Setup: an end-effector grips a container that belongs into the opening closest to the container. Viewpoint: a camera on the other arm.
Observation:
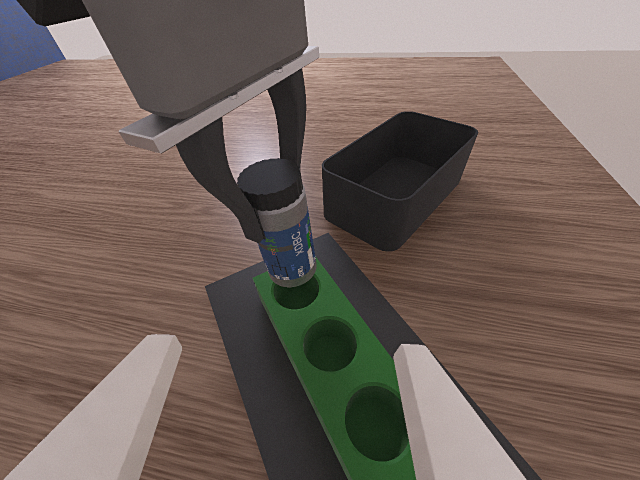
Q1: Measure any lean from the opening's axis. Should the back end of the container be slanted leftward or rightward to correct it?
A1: It should be slanted rightward.
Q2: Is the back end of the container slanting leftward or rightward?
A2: It slants leftward.
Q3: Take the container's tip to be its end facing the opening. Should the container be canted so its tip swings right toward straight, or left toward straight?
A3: Left
